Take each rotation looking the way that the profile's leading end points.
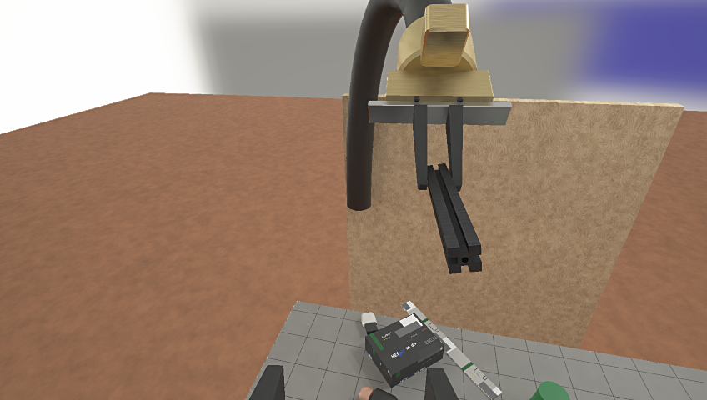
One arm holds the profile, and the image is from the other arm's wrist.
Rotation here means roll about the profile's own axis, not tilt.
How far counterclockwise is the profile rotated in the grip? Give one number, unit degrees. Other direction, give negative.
-10
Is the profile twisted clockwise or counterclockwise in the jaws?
clockwise
